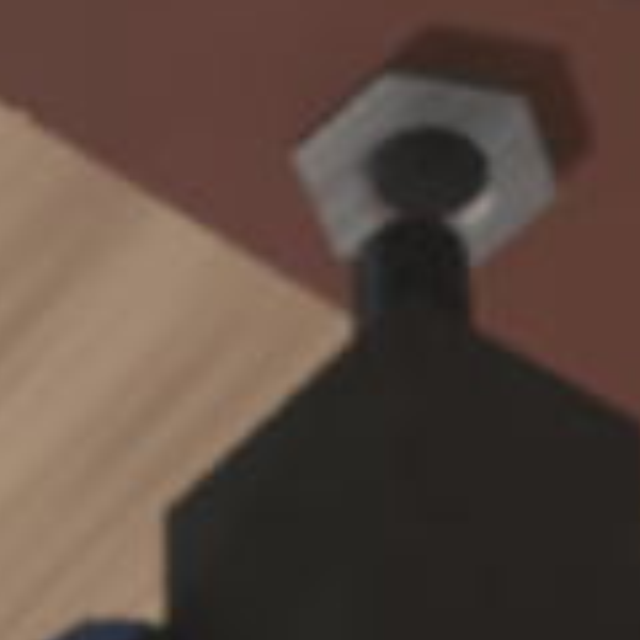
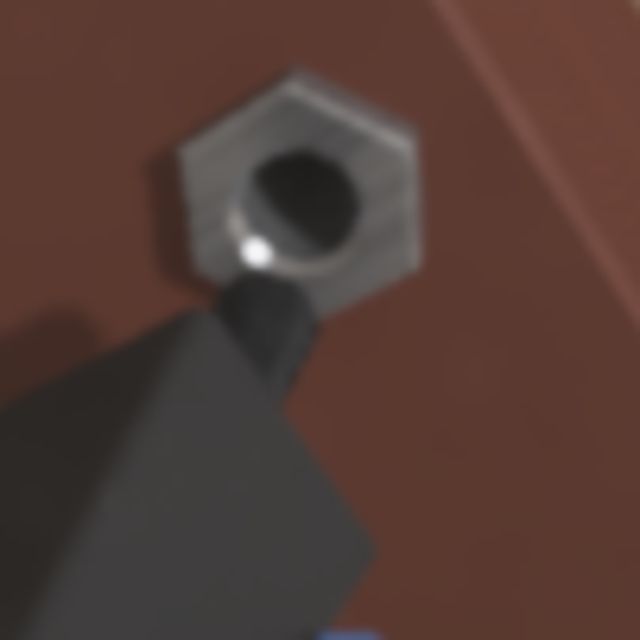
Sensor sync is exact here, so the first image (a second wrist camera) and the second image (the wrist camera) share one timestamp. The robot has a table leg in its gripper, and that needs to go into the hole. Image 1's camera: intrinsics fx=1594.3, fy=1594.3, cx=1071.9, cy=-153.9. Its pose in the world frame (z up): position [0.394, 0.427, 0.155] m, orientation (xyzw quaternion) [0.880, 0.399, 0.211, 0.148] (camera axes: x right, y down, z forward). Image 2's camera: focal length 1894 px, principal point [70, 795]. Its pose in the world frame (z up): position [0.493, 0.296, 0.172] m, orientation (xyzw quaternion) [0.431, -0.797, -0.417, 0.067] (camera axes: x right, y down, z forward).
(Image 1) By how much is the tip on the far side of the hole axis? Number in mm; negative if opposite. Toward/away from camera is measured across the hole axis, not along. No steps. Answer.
-2

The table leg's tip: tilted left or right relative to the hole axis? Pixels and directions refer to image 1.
left

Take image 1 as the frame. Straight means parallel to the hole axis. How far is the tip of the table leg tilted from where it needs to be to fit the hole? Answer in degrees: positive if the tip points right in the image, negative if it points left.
-7°
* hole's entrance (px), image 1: [429, 179]
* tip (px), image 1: [411, 256]
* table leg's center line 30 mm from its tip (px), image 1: [421, 588]
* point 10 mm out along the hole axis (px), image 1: [416, 261]
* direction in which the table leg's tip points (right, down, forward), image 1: [-0.36, -0.43, 0.83]
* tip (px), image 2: [268, 315]
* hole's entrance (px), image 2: [297, 213]
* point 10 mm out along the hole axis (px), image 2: [273, 286]
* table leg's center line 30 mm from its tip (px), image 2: [127, 571]
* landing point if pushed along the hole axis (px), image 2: [296, 231]
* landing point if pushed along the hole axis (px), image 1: [426, 163]

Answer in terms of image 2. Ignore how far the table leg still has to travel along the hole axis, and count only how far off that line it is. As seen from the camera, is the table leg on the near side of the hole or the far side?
far

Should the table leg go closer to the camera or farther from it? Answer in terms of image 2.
Closer
